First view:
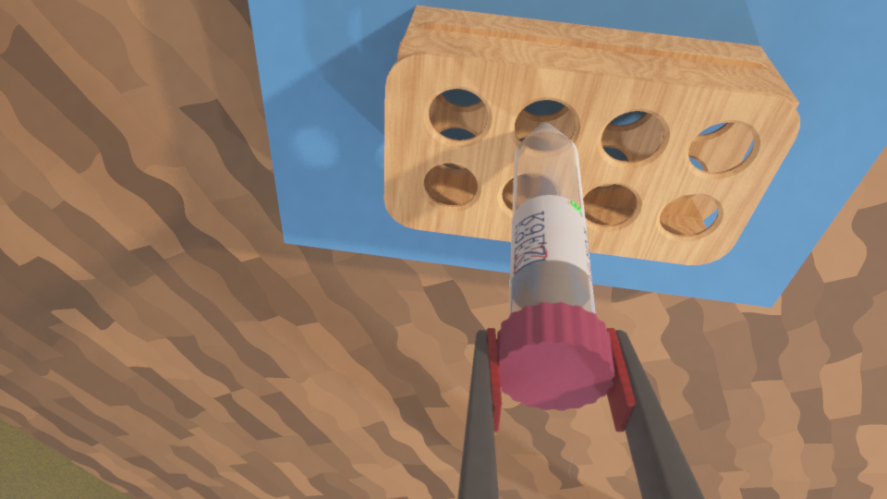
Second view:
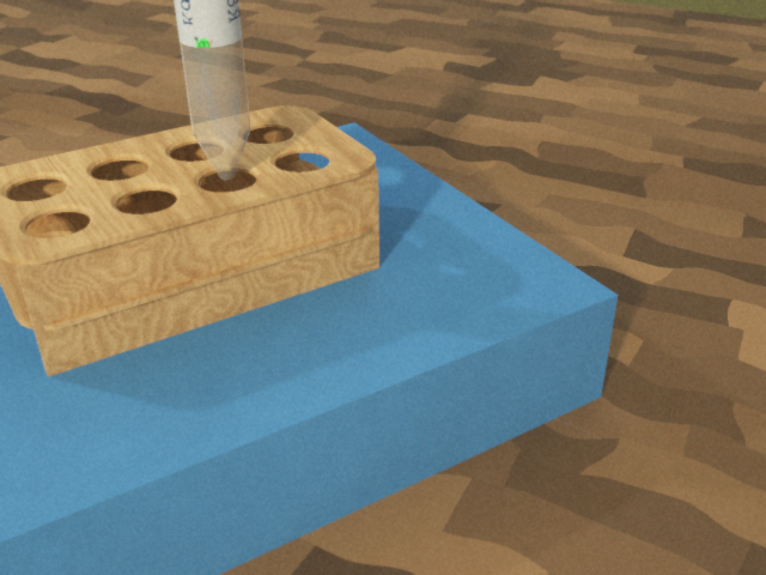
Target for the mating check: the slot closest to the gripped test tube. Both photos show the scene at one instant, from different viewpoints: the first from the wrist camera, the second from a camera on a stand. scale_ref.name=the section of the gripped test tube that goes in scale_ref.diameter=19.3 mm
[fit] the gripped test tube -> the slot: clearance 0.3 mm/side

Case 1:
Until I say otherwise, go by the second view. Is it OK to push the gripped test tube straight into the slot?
Yes. It's lined up and straight, so slide it straight in.
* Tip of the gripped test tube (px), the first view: x=544, y=129
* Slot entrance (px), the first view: x=544, y=128
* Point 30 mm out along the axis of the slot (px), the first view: x=546, y=183
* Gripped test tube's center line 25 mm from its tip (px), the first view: x=546, y=173
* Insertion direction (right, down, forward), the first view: [0.11, -0.67, 0.73]
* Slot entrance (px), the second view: x=227, y=177
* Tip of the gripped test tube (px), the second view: x=227, y=177
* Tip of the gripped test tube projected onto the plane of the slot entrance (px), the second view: x=227, y=177
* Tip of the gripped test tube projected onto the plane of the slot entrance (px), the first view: x=544, y=128
